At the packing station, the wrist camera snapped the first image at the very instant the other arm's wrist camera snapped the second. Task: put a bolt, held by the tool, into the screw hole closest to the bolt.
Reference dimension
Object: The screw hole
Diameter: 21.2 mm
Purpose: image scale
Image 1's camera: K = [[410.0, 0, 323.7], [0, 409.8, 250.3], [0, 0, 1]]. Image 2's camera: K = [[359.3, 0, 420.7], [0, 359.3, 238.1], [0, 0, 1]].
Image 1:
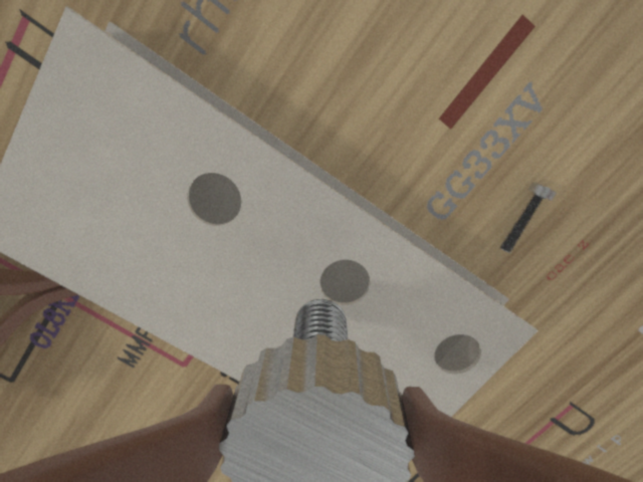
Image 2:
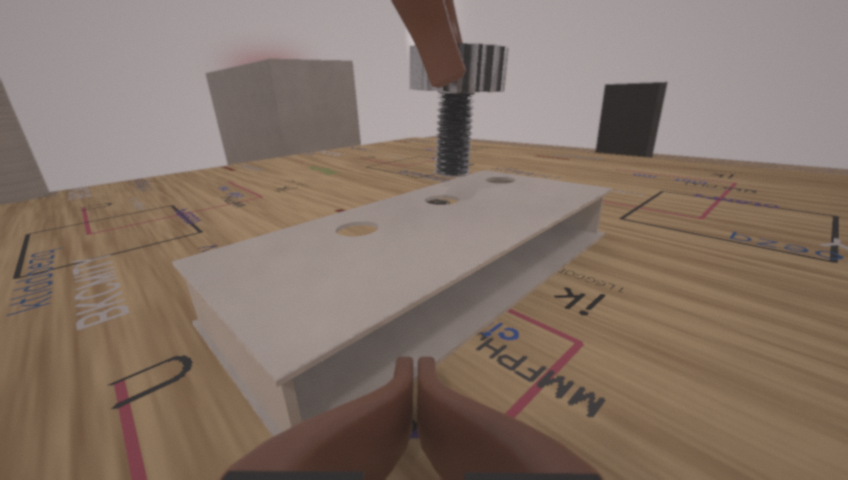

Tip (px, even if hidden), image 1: [321, 319]
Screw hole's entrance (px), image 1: [345, 282]
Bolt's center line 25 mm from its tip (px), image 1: [319, 362]
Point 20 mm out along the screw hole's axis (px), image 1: [347, 305]
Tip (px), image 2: [451, 173]
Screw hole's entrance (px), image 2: [442, 199]
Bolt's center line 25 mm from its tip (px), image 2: [454, 126]
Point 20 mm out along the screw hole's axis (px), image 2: [441, 166]
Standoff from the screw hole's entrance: 18.2 mm
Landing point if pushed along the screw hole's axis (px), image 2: [452, 204]
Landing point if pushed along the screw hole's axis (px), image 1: [321, 298]
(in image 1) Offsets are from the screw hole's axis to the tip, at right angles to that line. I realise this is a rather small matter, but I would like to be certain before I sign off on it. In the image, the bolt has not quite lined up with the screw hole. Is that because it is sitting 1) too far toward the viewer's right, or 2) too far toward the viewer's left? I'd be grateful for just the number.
2
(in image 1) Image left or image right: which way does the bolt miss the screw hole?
Image left
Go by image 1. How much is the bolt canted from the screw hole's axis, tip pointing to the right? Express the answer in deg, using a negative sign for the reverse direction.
1
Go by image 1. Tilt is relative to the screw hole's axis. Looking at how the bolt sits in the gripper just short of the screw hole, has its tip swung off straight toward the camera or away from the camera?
Its tip has swung 4° toward the camera.
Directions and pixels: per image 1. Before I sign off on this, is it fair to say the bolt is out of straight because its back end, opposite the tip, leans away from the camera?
Yes
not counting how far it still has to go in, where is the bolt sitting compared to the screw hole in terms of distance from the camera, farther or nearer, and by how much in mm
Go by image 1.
farther, 6.5 mm
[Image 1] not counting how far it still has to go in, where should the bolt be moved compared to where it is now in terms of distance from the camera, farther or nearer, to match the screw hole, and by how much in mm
nearer, 6.5 mm
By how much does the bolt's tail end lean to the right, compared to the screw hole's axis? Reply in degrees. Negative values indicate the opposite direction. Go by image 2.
3
